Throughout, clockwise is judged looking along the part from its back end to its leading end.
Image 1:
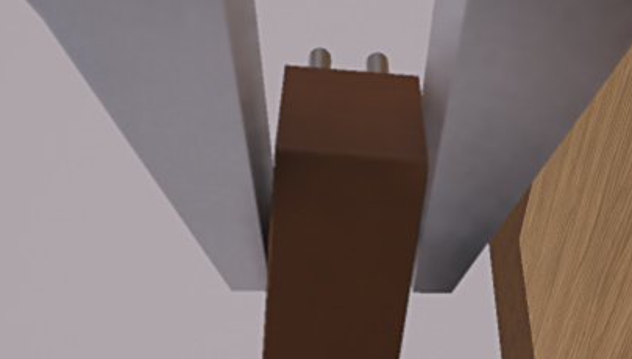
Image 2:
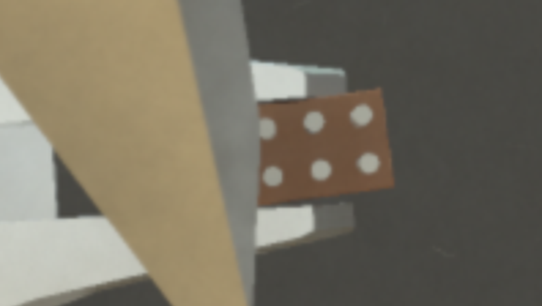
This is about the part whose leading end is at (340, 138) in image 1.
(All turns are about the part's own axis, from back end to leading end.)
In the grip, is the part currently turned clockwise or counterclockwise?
Clockwise
